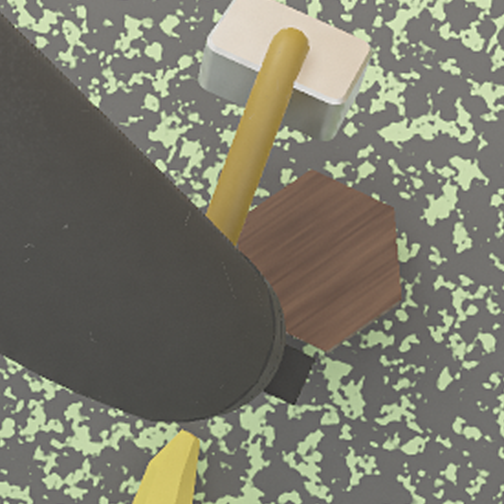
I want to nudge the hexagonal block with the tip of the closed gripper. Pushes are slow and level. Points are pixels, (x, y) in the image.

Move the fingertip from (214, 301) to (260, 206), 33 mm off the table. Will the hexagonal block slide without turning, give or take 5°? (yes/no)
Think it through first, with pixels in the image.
In the image, it goes mostly up.
The center of mass is at (319, 263).
The push's line passes left of the center of mass.
Pushing up, left of the center of mass, turns it clockwise.
Answer: no
